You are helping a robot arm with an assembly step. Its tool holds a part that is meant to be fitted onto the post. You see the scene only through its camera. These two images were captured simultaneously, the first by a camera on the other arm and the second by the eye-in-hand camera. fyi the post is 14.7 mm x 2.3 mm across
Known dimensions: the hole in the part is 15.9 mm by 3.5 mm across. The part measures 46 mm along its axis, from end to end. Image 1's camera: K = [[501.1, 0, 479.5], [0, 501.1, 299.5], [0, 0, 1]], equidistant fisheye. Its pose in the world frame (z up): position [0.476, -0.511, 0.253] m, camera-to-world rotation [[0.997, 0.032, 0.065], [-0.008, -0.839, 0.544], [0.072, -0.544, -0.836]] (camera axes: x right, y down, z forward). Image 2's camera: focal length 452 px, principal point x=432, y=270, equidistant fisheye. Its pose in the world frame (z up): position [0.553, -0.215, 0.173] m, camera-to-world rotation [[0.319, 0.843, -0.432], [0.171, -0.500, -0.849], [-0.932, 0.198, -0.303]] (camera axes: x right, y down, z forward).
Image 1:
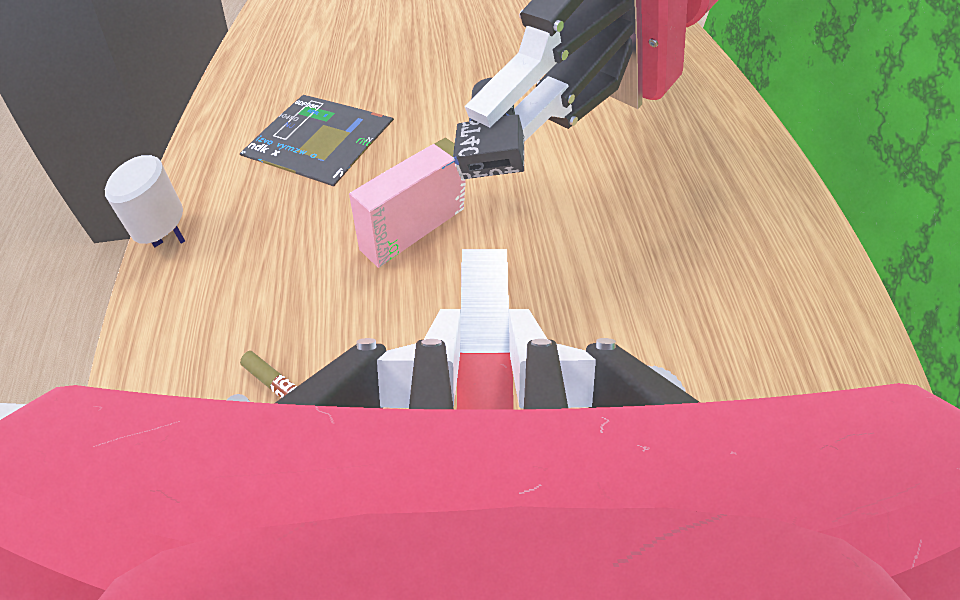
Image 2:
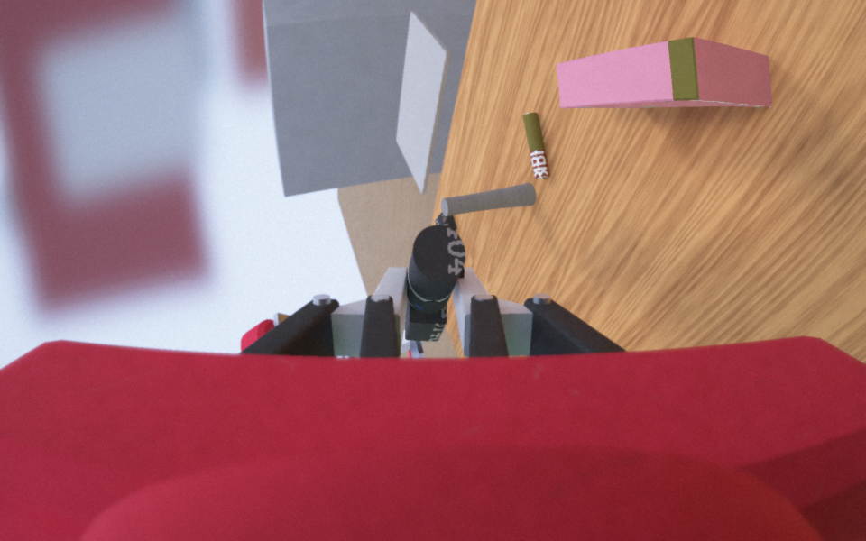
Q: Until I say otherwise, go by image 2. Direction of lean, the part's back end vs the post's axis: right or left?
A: Right

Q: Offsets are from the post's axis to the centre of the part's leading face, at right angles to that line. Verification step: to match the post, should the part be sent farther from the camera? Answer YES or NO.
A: YES

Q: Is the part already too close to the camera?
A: Yes

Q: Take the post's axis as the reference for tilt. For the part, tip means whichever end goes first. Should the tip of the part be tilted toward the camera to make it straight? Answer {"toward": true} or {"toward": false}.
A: {"toward": true}

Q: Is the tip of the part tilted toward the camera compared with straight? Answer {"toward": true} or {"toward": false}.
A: {"toward": false}

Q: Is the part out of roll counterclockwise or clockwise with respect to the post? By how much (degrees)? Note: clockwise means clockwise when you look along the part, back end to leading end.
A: Clockwise, 14°

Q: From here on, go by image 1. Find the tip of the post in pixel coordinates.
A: x=484, y=251

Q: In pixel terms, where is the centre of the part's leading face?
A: x=488, y=164

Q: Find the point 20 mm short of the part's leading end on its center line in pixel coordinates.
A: x=490, y=130

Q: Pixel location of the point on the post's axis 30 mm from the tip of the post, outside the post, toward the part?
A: x=484, y=181

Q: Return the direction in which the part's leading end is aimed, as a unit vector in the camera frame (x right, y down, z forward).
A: [-0.05, 0.87, -0.50]

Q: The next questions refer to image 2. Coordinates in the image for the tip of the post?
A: x=417, y=338

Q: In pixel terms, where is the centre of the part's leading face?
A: x=421, y=309

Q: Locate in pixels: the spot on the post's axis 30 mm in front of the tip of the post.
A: x=420, y=313

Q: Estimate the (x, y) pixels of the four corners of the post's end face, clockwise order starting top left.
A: x=411, y=325, x=416, y=324, x=423, y=353, x=419, y=354

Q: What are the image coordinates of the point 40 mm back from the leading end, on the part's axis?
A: x=436, y=261

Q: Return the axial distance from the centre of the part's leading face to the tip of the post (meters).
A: 0.0383 m

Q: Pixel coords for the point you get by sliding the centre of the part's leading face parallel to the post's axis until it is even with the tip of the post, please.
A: x=418, y=342

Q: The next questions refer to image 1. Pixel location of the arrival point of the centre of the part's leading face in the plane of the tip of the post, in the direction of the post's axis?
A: x=490, y=251

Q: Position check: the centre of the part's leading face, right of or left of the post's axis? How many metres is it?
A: Right, 0.0019 m
